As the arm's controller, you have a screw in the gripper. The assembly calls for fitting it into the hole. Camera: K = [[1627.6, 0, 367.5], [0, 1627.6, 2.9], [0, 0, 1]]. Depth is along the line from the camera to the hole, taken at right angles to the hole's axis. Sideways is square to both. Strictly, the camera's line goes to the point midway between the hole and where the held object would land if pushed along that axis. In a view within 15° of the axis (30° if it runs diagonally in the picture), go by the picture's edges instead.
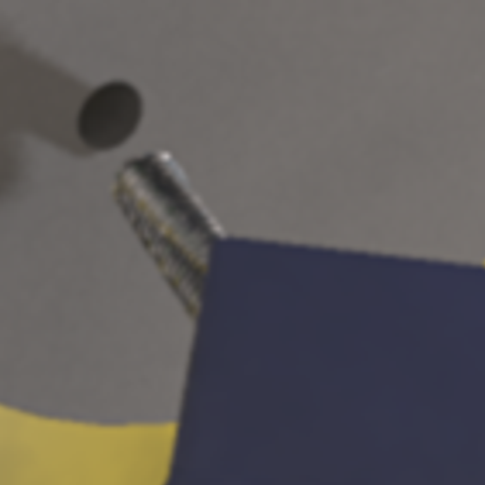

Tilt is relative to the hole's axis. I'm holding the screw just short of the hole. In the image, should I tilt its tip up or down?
Down
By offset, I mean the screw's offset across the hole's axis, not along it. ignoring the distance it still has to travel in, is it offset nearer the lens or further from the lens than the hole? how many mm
further from the lens, 1.7 mm
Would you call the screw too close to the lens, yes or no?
No
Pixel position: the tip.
(143,178)
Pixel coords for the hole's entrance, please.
(110,116)
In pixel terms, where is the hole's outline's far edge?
(134,133)
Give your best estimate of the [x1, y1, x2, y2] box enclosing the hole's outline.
[77, 80, 143, 150]
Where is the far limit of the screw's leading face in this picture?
(164,194)
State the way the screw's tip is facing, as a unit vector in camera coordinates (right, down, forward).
[-0.47, -0.47, 0.74]
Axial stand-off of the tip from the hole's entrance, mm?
5.0 mm
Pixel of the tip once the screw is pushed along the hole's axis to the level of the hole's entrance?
(106,151)
